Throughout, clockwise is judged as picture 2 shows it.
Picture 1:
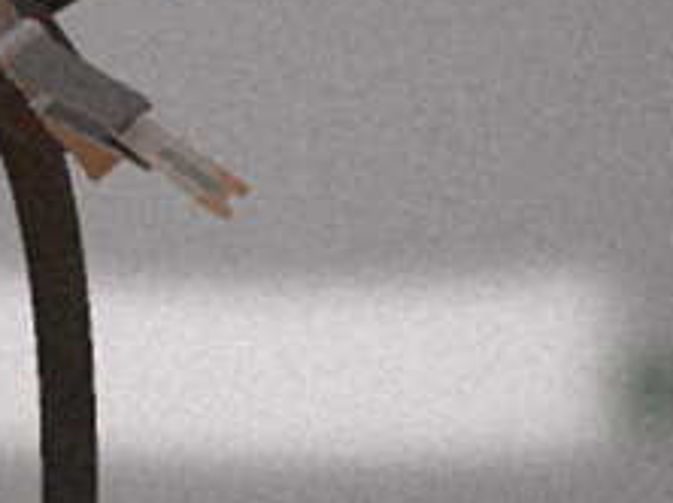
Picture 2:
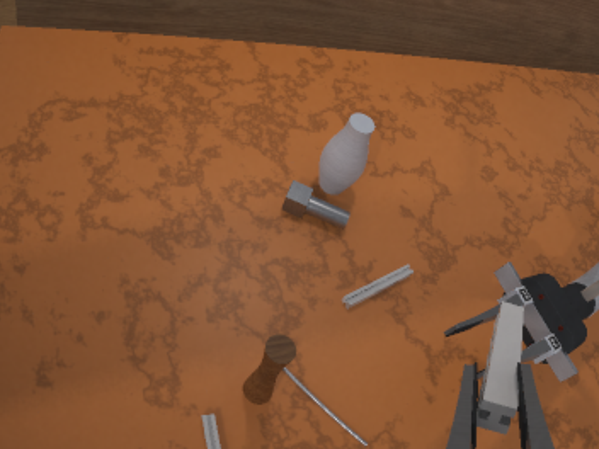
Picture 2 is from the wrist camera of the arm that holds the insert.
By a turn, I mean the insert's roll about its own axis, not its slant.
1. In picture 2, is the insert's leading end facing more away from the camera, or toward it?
Away
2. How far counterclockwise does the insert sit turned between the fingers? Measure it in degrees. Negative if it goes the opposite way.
-18
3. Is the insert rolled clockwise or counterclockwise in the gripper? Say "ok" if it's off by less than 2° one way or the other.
Clockwise
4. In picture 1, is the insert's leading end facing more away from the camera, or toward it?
Toward
